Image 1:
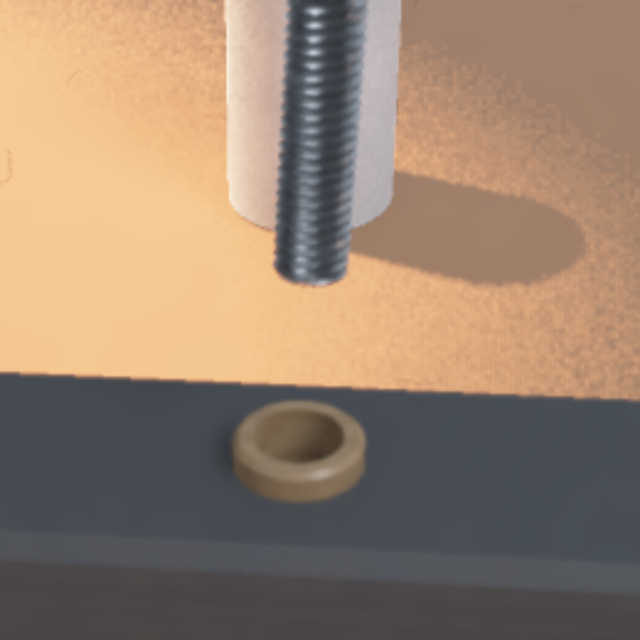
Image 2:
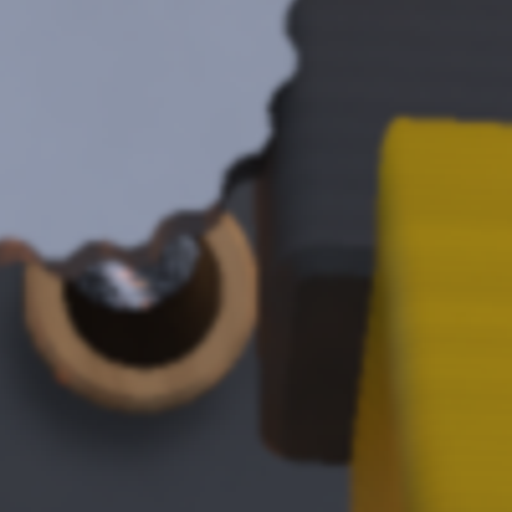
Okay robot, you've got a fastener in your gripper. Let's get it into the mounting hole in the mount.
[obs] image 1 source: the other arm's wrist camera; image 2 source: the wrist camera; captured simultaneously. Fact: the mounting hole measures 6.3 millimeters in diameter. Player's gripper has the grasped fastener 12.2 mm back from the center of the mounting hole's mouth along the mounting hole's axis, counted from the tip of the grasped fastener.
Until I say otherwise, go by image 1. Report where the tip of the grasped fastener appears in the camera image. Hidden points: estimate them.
x=310, y=271
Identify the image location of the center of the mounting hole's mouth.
x=298, y=435
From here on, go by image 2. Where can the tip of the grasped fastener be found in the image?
x=129, y=238
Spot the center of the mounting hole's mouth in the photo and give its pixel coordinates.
x=142, y=287
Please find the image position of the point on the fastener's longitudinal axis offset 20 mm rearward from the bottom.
x=99, y=141
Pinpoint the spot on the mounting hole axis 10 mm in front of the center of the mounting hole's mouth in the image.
x=159, y=252
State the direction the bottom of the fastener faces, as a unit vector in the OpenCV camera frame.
[0.08, 0.31, 0.95]
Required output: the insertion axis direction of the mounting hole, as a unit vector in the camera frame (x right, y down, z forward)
[-0.02, 0.30, 0.95]
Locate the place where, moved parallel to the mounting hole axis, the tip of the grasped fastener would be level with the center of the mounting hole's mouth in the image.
x=111, y=282
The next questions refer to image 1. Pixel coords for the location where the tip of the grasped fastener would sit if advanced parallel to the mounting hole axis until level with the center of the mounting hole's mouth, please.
x=307, y=426
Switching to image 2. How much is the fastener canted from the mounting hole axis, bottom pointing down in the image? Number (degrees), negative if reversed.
0.5
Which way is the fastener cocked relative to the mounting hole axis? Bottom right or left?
right
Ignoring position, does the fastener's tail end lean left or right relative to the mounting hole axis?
left
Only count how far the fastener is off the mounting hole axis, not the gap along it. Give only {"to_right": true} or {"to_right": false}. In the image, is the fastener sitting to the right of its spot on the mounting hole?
{"to_right": false}
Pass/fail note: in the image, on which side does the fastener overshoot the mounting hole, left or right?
Left
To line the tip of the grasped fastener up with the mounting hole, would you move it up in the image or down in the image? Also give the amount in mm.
0.2 mm down
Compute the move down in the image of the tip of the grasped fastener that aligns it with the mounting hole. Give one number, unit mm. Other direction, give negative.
0.2
